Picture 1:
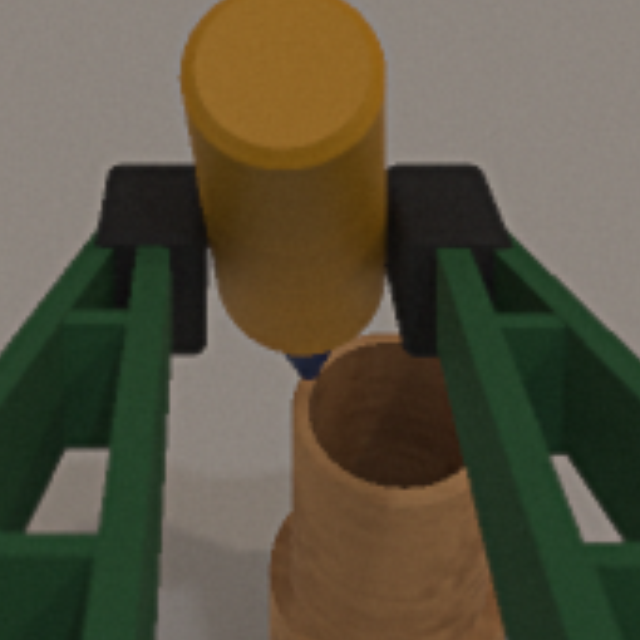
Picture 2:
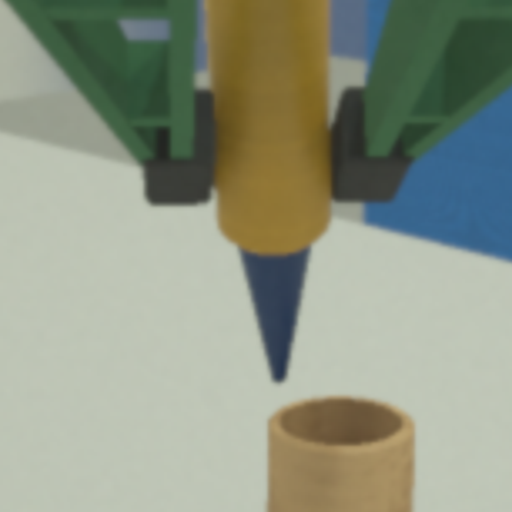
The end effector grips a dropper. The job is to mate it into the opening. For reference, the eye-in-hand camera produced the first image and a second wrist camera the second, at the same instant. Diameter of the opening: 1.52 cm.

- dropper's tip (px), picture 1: (308, 370)
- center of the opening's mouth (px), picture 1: (396, 413)
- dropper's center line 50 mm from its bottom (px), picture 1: (287, 131)
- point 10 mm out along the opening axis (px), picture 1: (399, 337)
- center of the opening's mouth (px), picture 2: (341, 421)
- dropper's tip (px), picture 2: (279, 378)
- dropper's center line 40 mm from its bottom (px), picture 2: (270, 96)
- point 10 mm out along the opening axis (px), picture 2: (341, 343)
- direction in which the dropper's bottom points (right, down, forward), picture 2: [0.01, 0.84, 0.54]
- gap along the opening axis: 6 mm
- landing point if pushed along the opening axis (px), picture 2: (278, 423)
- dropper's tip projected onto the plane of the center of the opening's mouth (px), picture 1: (308, 413)
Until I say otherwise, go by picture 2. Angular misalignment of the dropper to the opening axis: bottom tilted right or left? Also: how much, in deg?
right, 1.1°
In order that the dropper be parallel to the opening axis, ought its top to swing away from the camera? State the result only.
yes
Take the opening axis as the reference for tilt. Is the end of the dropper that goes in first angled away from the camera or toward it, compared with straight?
away
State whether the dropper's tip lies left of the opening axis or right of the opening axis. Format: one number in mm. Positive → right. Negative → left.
-8
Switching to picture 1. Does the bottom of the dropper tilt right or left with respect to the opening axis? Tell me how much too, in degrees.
right, 1.1°
